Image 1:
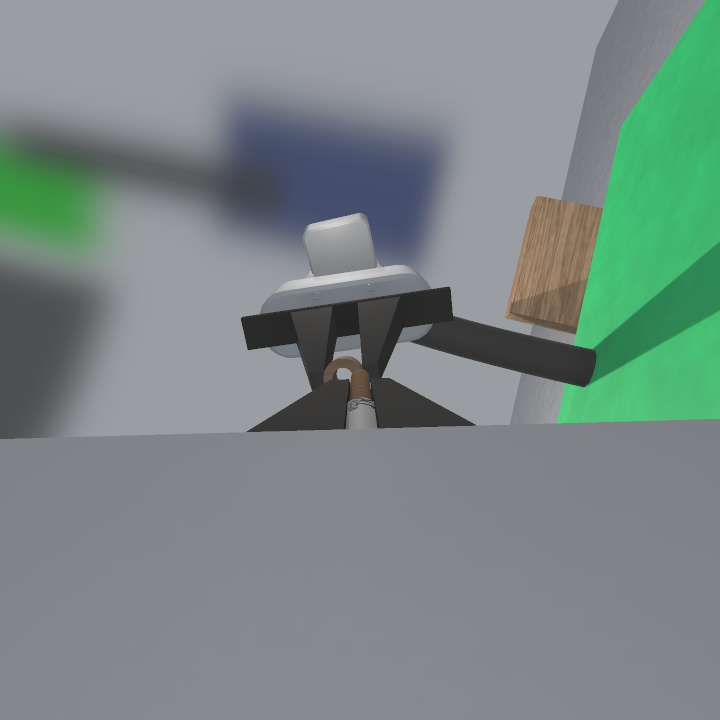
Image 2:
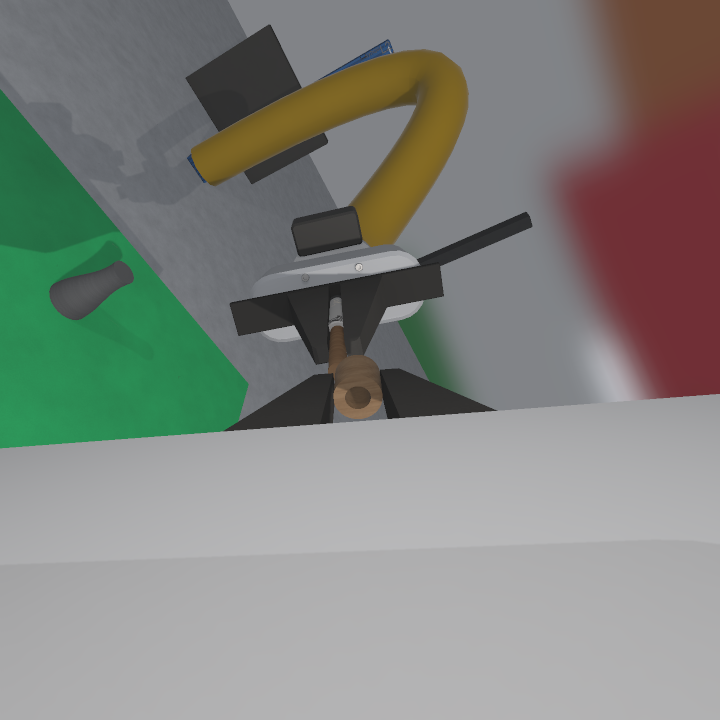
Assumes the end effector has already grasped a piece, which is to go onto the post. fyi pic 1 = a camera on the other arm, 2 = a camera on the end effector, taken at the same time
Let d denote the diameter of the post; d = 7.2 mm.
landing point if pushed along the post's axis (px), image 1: [342, 380]
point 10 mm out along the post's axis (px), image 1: [359, 373]
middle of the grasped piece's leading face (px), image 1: [342, 378]
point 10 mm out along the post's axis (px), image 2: [338, 382]
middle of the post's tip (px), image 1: [360, 377]
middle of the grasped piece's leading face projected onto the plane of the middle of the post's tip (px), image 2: [357, 370]
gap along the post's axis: 4.7 mm
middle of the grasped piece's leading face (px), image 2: [357, 375]

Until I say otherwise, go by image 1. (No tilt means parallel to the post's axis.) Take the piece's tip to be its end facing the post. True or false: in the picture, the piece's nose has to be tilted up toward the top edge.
False

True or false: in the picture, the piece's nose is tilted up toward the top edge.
True
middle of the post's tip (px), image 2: [337, 372]
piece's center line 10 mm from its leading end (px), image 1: [344, 375]
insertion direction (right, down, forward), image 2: [-0.05, -0.32, 0.95]
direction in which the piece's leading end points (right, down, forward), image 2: [-0.01, -0.41, 0.91]

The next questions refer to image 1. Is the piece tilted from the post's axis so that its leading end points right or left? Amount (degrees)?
3 degrees left

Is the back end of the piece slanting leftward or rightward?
It slants rightward.
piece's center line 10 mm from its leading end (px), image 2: [357, 388]
